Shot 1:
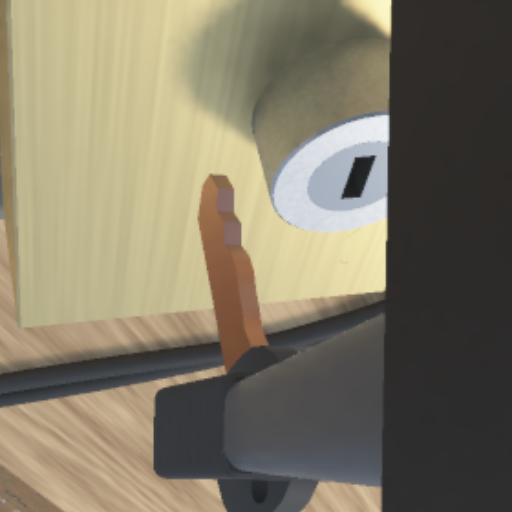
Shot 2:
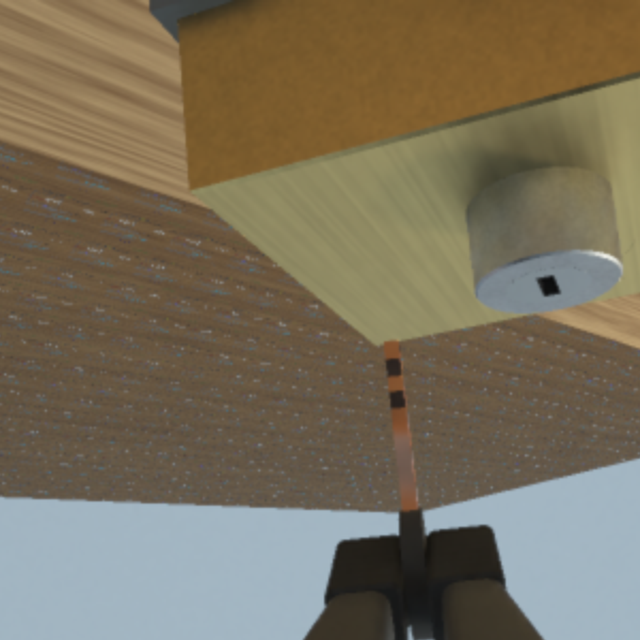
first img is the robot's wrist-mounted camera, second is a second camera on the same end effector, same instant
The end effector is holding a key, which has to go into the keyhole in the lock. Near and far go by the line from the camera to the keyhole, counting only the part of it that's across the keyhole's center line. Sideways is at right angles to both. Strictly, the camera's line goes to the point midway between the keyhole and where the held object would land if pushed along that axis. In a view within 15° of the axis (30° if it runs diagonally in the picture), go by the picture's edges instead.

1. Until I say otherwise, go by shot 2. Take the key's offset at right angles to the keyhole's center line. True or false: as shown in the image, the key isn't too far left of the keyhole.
False

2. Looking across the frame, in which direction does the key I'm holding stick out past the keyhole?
To the left.

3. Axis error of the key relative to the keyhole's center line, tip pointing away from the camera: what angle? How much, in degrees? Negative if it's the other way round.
-5

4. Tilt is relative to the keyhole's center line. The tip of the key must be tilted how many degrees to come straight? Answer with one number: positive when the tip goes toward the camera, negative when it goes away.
-5°

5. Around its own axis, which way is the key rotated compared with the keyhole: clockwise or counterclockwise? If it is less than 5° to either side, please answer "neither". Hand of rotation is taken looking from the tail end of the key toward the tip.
clockwise

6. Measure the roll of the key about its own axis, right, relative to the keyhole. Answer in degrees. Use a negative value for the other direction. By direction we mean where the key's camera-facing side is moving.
15

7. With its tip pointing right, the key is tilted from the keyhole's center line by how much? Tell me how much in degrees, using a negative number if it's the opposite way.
0

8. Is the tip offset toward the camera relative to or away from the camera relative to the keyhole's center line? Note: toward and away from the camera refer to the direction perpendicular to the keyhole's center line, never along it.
toward

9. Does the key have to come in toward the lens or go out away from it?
out
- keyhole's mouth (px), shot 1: (358, 177)
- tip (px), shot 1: (214, 180)
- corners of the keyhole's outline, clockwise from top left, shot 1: (355, 157), (376, 154), (360, 196), (340, 198)
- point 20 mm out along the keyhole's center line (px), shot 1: (394, 297)
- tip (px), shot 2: (391, 342)
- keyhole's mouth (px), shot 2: (548, 285)
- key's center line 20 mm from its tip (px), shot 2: (406, 474)
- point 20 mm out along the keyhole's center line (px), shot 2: (564, 408)
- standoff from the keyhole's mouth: 8.7 mm
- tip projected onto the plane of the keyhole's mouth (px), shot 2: (385, 287)
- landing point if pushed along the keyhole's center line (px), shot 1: (201, 127)

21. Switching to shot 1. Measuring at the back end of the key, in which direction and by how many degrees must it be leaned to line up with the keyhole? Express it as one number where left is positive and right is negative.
-2°

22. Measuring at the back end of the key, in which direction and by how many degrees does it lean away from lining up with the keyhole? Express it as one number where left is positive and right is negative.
+2°

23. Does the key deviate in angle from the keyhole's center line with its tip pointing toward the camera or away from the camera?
toward

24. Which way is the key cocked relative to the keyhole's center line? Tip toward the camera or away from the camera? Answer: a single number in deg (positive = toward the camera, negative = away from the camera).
4

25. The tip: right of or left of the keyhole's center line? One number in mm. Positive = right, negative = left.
-17.1

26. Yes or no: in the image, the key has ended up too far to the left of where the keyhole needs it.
Yes
